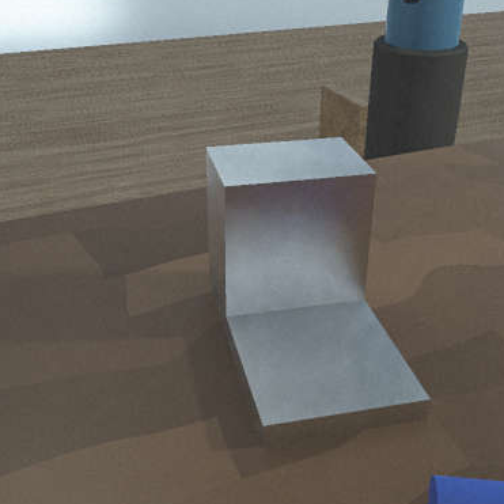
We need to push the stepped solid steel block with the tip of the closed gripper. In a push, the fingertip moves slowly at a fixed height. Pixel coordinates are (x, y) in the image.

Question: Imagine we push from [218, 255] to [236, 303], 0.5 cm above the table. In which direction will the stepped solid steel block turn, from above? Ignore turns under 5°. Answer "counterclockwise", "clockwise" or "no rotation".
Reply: counterclockwise
